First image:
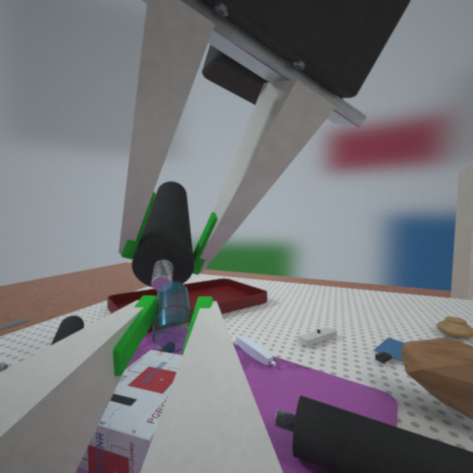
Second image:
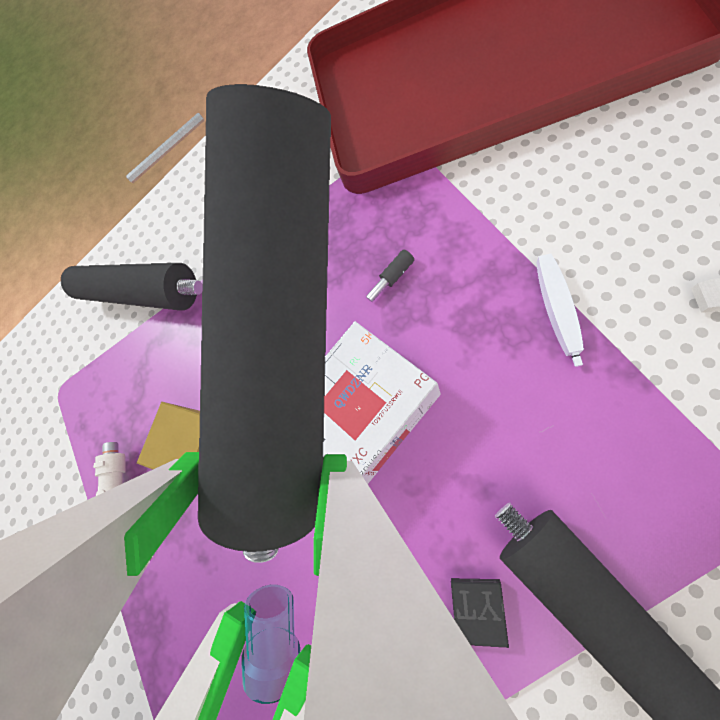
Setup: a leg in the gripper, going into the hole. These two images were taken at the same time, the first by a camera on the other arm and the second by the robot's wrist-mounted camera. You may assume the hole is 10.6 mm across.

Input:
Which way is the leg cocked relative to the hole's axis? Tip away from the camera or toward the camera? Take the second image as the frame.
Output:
away

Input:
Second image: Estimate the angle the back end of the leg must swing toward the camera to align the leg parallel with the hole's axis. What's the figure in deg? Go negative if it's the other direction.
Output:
-4.3

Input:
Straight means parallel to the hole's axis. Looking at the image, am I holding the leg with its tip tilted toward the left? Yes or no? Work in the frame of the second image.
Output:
Yes

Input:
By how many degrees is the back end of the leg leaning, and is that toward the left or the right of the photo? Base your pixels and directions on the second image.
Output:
3.0°, toward the right.

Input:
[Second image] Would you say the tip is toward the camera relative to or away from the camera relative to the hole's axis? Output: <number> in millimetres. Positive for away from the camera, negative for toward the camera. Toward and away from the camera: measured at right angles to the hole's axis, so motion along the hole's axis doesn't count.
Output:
+6.4

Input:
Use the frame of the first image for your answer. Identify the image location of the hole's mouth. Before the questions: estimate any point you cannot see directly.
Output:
(172, 292)

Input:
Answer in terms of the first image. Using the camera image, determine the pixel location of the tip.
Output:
(161, 284)

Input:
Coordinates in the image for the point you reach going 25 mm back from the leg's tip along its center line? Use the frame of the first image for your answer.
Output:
(165, 254)

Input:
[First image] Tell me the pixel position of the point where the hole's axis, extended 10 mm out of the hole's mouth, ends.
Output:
(171, 277)

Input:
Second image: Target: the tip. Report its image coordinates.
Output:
(261, 550)

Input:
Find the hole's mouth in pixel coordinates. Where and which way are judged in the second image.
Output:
(269, 601)

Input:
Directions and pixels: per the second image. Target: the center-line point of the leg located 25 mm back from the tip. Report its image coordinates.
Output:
(262, 470)

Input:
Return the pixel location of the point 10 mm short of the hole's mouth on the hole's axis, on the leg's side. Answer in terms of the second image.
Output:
(267, 569)

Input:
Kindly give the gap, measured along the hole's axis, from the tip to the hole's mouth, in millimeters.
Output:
11.2

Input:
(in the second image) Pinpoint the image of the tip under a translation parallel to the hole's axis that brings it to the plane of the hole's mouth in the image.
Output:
(262, 585)

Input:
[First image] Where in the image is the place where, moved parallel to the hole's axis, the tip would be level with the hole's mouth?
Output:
(161, 300)
